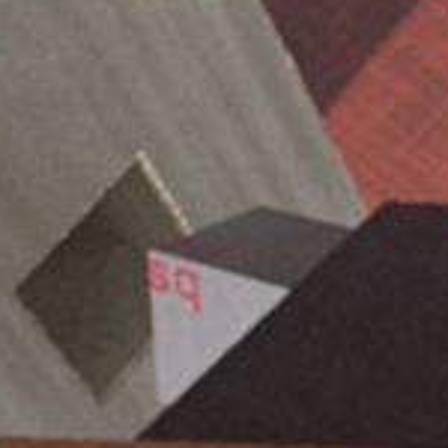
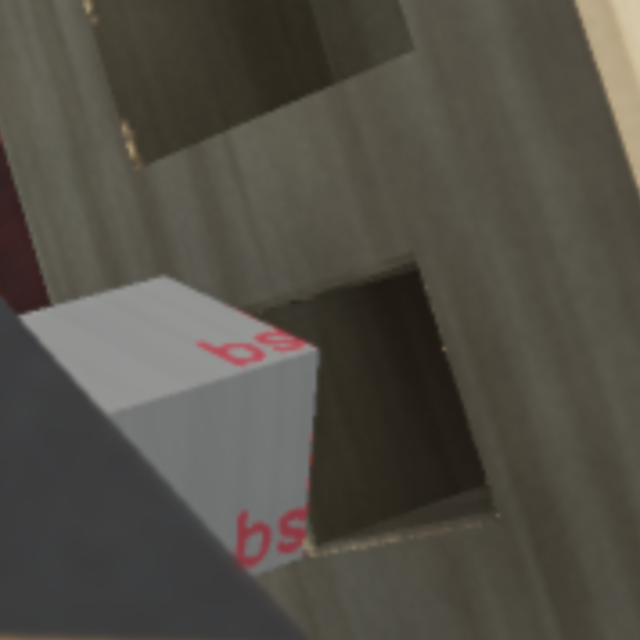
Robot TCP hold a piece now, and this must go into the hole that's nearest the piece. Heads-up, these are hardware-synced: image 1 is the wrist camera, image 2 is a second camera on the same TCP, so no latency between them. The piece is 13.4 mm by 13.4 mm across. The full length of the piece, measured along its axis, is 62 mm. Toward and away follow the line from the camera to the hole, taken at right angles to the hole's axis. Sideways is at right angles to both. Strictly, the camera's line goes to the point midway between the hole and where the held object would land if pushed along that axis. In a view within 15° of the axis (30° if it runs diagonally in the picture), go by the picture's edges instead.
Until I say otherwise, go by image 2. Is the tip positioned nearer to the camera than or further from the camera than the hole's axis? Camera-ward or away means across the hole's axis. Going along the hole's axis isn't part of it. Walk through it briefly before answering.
Image 2: tip at (239, 411), hole at (358, 410)
Image 1: tip at (206, 298), hole at (121, 282)
Let g be the gap along the axis, d the offset away from image 2's camera, and s the offset downward in image 2
s ≈ -2.1 mm
In image 2 it looks 6.7 mm out along the axis: 0.7 g + 0.72 d + 0.01 s = 6.7
In image 1 it looks -1.4 mm across the axis (down is positive): -0.92 d - 0.39 s = -1.4
Solving: g = 7.1 mm, d = 2.4 mm
Final answer: Further
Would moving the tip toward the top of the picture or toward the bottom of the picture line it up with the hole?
Down
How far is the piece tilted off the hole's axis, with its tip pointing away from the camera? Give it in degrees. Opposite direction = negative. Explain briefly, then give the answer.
If it were straight, the piece would be seen about 47° from end-on
It's seen about 51° from end-on
Its rear end leans 51 - 47 = 4° further from the camera, so its tip points nearer to the camera
Final answer: -4
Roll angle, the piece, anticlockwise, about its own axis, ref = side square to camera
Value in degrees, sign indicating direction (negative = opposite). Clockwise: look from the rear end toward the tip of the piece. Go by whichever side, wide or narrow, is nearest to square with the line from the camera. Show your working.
Across its tip, its midline runs from (233, 502) to (245, 317)
Square to the camera, that would run from (272, 509) to (207, 314)
So it's rolled about 33° clockwise
Final answer: -33
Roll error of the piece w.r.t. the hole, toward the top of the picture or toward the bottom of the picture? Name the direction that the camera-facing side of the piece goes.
Down
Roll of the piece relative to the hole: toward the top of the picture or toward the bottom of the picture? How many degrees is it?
Down, 31°
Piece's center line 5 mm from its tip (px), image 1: (249, 311)
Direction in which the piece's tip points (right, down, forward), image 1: [-0.82, -0.16, 0.55]
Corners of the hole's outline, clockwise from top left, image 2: (239, 317), (409, 262), (490, 513), (310, 547)
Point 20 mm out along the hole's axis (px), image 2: (119, 486)
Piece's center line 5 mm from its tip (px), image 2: (176, 431)
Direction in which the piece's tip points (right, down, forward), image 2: [0.84, -0.18, 0.52]
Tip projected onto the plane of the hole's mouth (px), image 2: (320, 386)
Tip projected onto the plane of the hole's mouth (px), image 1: (149, 276)
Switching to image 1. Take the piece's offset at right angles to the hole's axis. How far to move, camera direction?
2.9 mm toward the camera.
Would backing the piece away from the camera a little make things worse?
Yes
